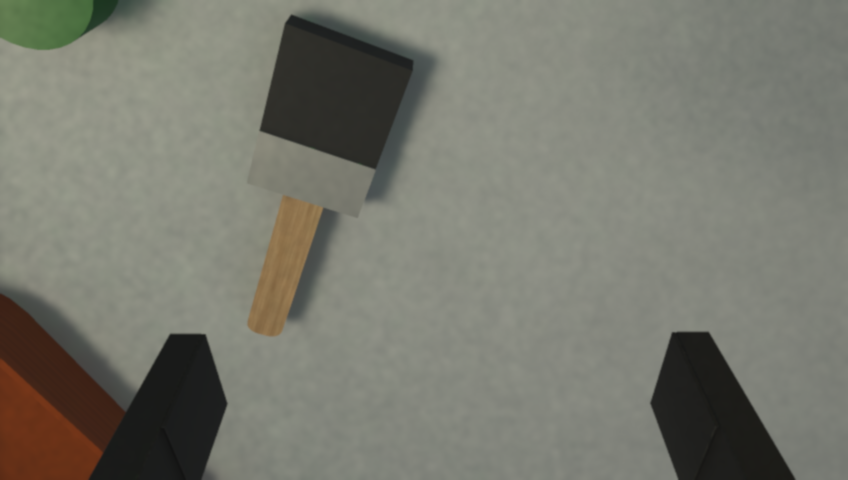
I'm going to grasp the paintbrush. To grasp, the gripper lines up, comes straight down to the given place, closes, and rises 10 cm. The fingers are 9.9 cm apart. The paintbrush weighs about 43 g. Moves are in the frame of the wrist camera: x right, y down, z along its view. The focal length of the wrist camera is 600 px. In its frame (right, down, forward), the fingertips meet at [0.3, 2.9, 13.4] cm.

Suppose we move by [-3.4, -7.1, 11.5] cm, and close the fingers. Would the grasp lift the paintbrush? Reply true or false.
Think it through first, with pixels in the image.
Open fingertips: [231, 139] and [469, 136]
Their height above the table: 0.7 cm
Way in: clear.
The fingers overlap it by 0.6 cm from their tips.
Width at the pads: 6.4 cm
Once gripped, the pads press on it about 10° from head-on.
Weight: about 43 g
Center of mass: [309, 180], 2.1 cm horizontally from the middle of where it's gripped
The pads can hold that.
Answer: true
